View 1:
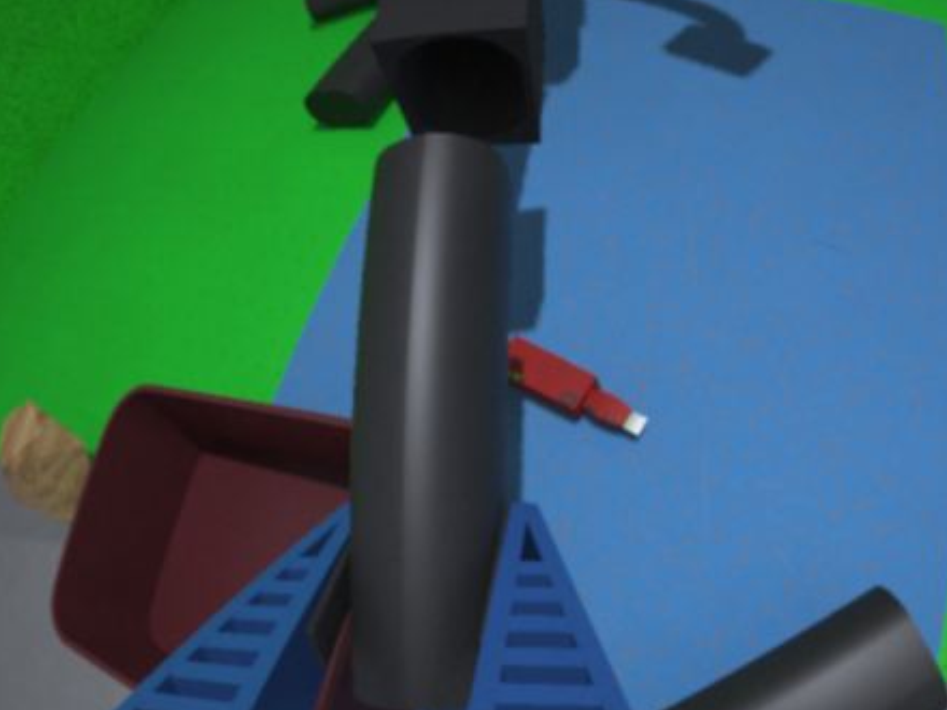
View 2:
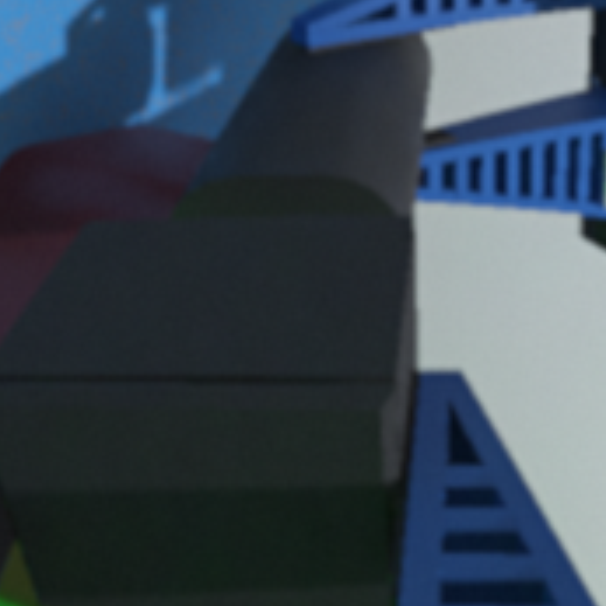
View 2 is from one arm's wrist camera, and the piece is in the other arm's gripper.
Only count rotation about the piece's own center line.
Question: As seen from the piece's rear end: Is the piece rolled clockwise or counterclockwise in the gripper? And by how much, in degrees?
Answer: 0 degrees

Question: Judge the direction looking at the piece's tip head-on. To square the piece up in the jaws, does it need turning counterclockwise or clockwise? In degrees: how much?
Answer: 0 degrees
